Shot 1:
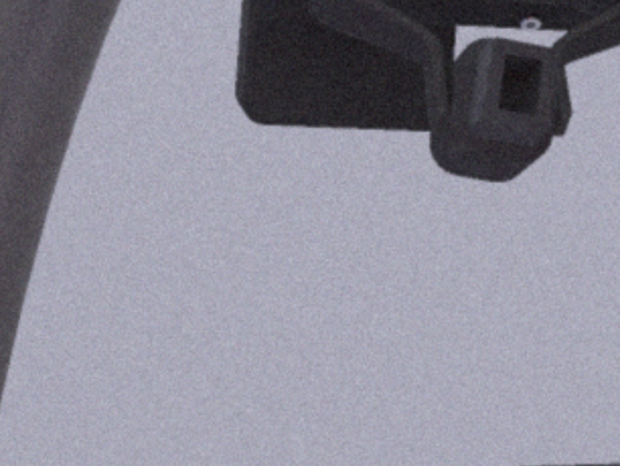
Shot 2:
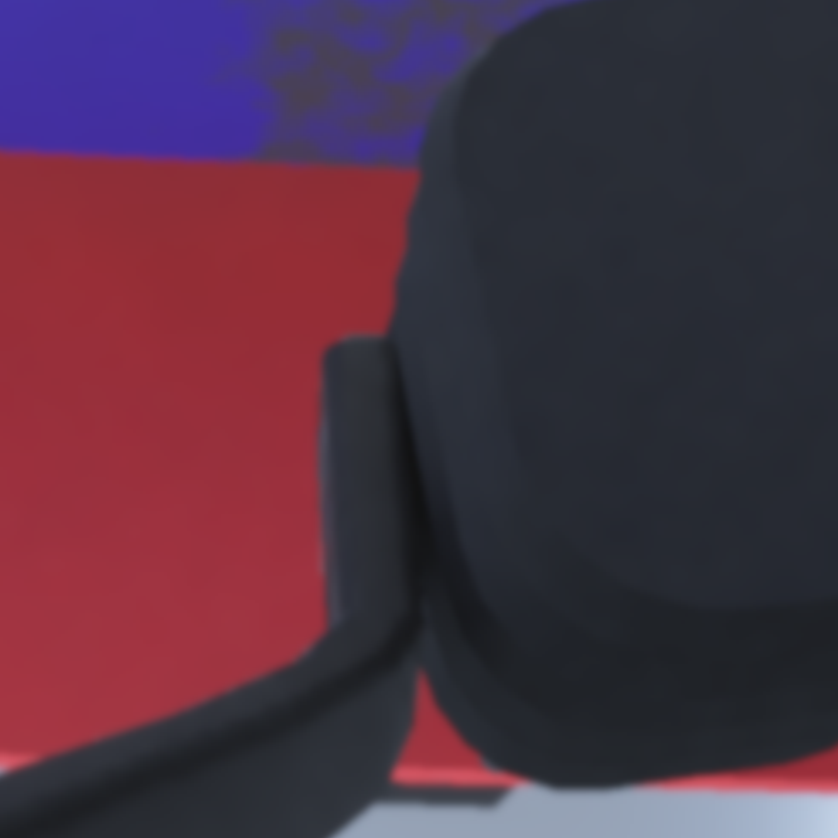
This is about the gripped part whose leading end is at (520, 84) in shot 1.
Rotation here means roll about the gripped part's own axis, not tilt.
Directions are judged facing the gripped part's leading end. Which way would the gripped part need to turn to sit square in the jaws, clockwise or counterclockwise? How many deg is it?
8° counterclockwise
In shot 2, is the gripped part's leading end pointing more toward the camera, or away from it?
away
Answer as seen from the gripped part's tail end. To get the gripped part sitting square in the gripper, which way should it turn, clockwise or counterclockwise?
clockwise
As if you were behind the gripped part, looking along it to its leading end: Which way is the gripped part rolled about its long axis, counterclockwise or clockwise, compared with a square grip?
counterclockwise
